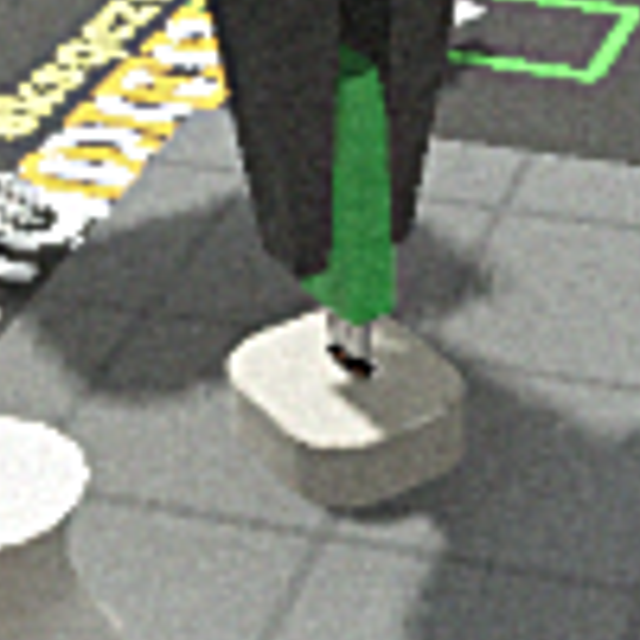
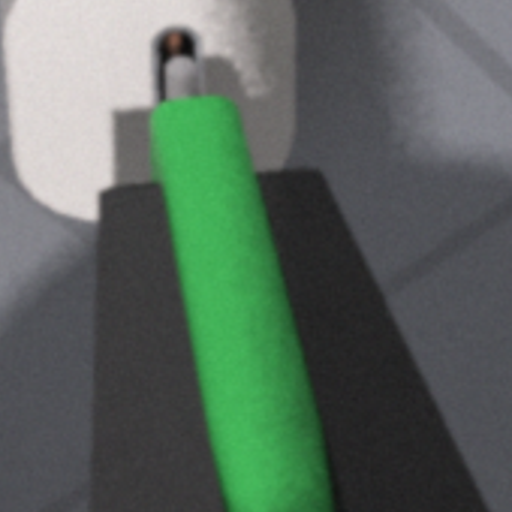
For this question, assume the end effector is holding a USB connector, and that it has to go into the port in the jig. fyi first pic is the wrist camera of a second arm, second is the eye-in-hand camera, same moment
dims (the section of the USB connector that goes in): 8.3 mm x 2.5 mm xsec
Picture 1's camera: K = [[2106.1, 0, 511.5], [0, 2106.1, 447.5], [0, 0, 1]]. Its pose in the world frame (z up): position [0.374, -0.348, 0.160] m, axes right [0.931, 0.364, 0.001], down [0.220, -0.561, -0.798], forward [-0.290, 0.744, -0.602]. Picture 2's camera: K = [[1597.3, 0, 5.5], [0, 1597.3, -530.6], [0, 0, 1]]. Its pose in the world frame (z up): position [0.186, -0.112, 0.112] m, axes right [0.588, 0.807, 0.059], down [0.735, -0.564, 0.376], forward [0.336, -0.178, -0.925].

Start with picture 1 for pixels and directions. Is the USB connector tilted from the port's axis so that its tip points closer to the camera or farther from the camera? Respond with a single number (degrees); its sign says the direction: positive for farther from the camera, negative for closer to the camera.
0

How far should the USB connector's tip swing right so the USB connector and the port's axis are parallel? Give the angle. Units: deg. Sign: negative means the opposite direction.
0

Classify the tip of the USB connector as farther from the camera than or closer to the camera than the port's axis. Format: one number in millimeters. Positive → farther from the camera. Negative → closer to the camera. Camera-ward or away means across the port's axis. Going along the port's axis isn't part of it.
-0.1
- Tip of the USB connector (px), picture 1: (349, 344)
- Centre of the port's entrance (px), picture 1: (351, 359)
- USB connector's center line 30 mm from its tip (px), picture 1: (336, 130)
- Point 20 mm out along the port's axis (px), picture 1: (343, 222)
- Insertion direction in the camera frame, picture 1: [0.00, 0.80, 0.60]
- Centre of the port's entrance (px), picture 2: (177, 73)
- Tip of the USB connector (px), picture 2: (180, 94)
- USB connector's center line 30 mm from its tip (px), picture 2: (254, 439)
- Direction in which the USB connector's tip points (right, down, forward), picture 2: [-0.06, -0.37, 0.93]
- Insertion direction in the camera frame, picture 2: [-0.06, -0.38, 0.92]
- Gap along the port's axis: 2.4 mm
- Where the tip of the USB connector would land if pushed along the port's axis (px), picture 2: (176, 73)
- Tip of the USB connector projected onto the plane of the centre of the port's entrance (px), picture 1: (350, 359)
